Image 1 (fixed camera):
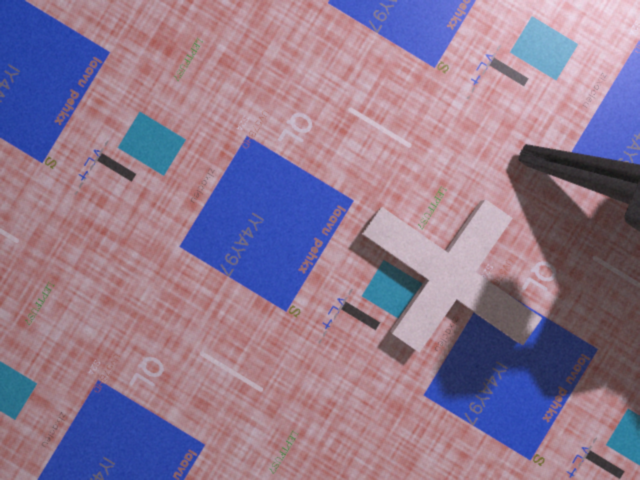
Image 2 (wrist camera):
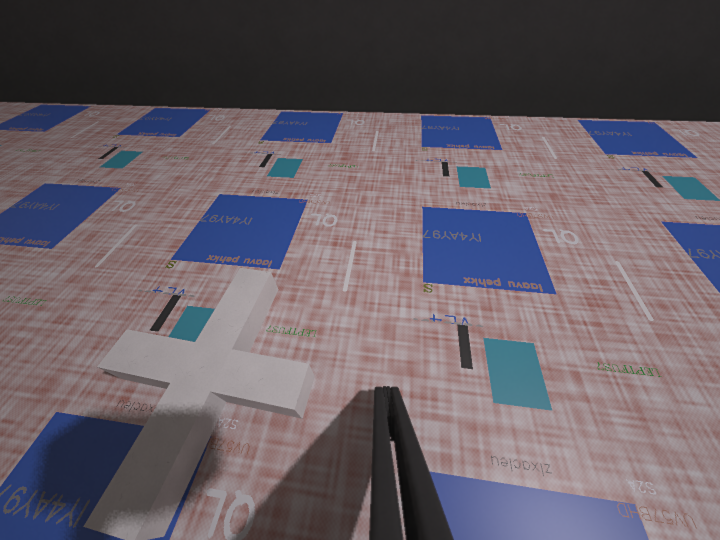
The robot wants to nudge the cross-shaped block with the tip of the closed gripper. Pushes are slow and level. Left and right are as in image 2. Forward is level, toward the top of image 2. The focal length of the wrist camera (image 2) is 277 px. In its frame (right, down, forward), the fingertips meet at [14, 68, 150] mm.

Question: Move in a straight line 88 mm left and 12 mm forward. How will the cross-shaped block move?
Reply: It slides along with almost no turn.

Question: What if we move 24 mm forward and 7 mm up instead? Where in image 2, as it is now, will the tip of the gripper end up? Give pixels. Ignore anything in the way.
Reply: [384, 348]

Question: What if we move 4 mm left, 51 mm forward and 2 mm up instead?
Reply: [376, 313]

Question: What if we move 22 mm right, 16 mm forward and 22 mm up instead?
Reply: [429, 351]
